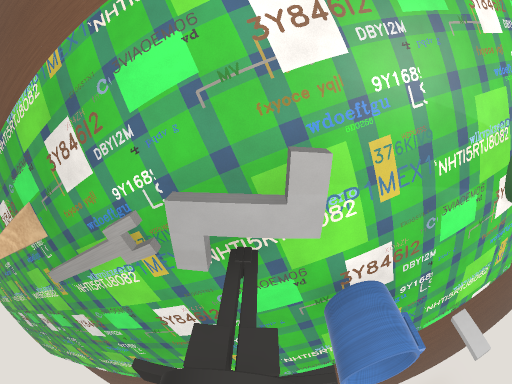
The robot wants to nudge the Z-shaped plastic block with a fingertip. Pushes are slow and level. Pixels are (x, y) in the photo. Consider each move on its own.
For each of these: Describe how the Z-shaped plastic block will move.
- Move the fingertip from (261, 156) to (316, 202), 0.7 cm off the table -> It slides, and turns clockwise by about 25° (seen from above).
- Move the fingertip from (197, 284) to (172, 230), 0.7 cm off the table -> It slides, and turns clockwise by about 20° (seen from above).
